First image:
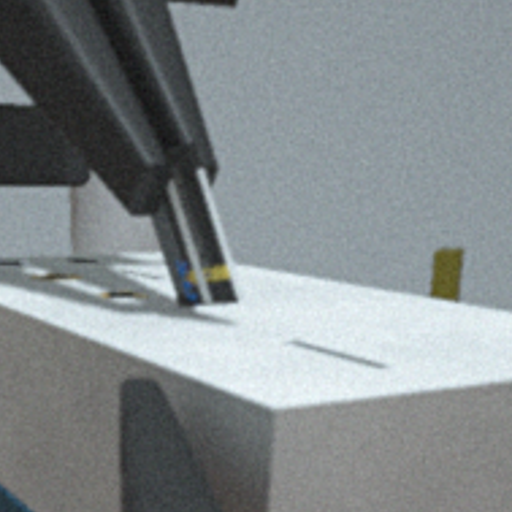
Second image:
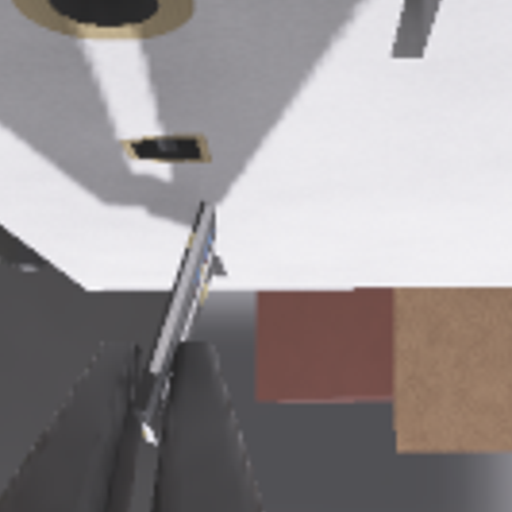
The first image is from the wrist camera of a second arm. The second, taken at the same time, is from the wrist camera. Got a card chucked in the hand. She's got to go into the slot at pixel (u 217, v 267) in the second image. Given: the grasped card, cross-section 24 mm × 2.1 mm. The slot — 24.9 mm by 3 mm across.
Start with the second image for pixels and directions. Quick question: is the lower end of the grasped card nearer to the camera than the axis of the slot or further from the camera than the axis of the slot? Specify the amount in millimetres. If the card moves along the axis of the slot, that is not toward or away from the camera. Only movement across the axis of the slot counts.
nearer, 42 mm
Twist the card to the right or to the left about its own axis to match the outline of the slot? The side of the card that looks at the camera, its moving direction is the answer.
left
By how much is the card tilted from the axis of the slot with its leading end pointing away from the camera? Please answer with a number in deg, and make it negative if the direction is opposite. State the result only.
10
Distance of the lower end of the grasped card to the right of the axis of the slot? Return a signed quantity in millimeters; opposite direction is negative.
-1
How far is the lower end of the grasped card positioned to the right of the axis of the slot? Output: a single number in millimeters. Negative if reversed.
-1
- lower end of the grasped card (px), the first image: [210, 304]
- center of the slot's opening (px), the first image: [334, 353]
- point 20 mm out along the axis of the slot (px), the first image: [343, 233]
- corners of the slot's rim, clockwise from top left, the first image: [281, 341], [295, 340], [393, 367], [378, 368]
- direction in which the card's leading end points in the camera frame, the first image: [0.32, 0.93, 0.18]
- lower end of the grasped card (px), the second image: [209, 234]
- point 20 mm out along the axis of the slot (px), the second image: [216, 367]
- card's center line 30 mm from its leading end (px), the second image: [149, 414]
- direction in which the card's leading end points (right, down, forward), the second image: [0.29, -0.92, 0.26]
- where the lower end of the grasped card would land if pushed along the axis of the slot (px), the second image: [209, 218]
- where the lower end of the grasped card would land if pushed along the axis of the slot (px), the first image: [209, 316]
